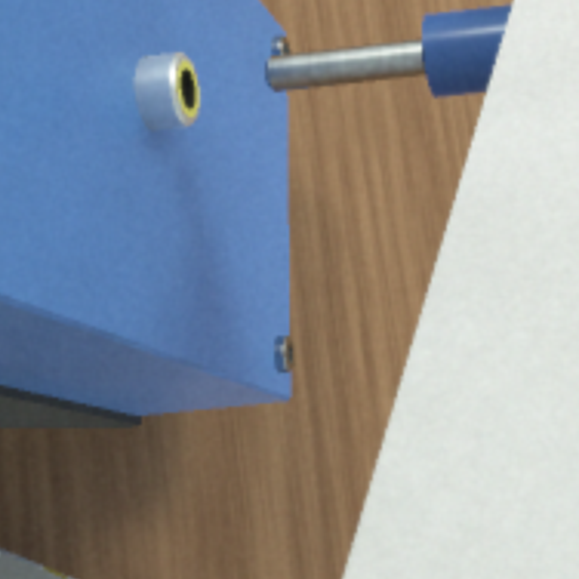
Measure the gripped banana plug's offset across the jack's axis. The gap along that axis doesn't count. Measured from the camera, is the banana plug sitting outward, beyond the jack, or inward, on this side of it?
Outward
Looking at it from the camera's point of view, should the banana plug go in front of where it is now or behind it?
front
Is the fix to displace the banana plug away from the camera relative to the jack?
No
